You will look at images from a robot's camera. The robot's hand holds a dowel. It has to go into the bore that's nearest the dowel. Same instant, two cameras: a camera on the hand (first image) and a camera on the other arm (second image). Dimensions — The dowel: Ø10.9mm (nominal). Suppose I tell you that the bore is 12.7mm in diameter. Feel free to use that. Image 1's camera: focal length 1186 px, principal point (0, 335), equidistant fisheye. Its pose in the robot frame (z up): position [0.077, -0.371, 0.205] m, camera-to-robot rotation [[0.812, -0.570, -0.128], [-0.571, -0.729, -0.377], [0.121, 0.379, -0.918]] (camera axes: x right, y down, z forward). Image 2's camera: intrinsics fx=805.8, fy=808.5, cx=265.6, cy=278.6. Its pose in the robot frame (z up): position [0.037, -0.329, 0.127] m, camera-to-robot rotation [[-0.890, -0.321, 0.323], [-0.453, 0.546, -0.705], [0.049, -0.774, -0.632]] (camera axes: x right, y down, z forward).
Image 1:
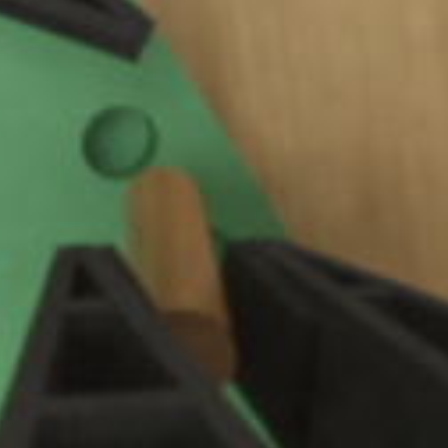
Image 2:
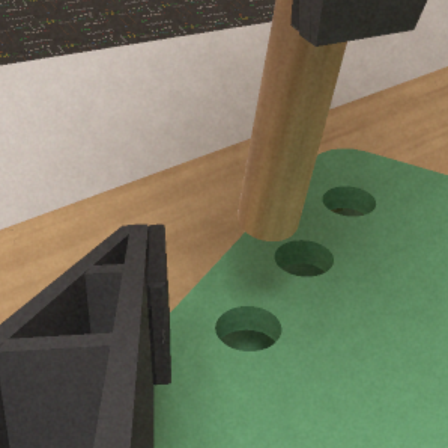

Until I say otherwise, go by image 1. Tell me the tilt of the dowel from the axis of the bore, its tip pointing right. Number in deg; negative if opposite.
+12

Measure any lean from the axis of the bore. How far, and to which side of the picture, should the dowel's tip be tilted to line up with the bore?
12° to the left

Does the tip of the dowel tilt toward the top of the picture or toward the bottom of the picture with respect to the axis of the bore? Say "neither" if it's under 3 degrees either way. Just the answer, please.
neither

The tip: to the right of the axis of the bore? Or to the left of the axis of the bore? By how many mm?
Right, 0.9 mm

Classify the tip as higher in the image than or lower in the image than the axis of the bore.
Lower

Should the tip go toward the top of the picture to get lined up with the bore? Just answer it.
Yes

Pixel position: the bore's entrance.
(119, 143)

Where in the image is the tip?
(161, 203)

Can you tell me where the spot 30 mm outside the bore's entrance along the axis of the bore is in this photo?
(166, 192)

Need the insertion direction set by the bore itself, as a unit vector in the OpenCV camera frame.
[-0.12, -0.38, 0.92]

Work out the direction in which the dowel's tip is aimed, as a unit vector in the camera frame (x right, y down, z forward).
[0.09, -0.39, 0.92]

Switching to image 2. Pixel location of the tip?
(268, 218)

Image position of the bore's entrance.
(248, 328)

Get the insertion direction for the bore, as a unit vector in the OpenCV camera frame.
[-0.05, 0.77, 0.63]

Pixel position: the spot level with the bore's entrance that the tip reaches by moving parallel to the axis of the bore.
(261, 320)

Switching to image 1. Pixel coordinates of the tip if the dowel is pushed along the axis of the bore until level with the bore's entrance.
(124, 163)

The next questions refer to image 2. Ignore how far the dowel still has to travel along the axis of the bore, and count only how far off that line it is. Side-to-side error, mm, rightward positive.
2.5 mm

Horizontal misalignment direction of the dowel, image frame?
right
